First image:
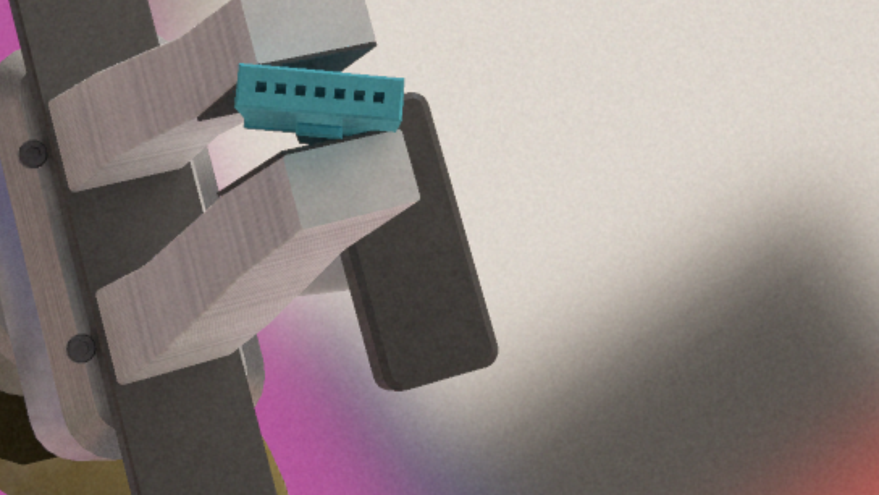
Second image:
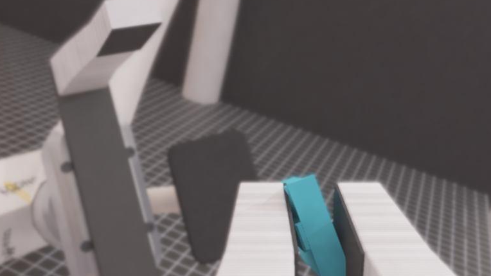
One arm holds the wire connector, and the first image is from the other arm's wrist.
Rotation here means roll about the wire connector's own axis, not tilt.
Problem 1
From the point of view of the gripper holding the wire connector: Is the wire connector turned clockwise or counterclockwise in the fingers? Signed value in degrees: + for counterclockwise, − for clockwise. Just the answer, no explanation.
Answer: 20
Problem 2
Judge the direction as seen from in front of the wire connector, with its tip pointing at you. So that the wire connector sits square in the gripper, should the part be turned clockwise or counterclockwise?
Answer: counterclockwise
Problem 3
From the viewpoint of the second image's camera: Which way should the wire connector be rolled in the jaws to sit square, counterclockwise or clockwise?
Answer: clockwise
